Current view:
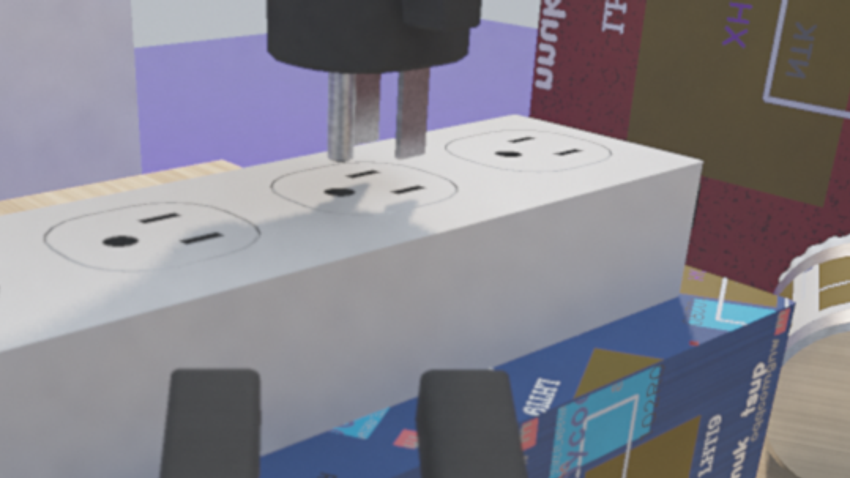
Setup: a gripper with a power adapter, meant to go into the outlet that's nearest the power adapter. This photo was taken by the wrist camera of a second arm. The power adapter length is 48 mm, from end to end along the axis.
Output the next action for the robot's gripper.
It's lined up and straight, so push it straight in.
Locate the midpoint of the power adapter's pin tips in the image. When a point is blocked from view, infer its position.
[365, 154]
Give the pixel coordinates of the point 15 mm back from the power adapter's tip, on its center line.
[367, 69]
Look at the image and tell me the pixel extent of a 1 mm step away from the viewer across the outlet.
1.6
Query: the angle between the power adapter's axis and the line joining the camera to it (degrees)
75°
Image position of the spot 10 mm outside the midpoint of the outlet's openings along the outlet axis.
[365, 131]
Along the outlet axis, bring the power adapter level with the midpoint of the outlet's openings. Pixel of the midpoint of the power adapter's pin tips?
[364, 186]
